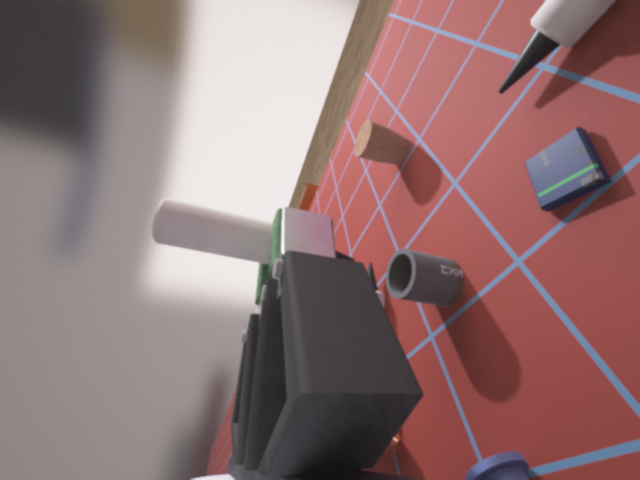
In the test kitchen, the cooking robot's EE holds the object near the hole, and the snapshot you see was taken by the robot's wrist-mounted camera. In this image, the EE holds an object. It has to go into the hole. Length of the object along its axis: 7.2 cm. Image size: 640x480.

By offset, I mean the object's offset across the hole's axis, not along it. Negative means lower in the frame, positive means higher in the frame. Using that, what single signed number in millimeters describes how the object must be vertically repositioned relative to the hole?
-1 mm
